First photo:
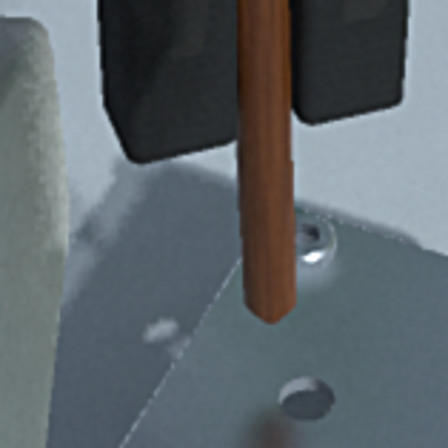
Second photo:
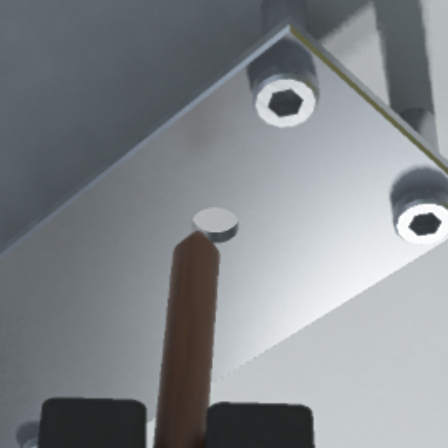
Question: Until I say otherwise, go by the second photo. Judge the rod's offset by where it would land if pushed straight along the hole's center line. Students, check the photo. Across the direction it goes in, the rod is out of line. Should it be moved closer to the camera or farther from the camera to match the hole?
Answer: Farther

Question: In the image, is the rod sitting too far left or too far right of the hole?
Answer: Left

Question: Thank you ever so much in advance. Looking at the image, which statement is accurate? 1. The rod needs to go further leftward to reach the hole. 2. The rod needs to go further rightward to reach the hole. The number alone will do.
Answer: 2
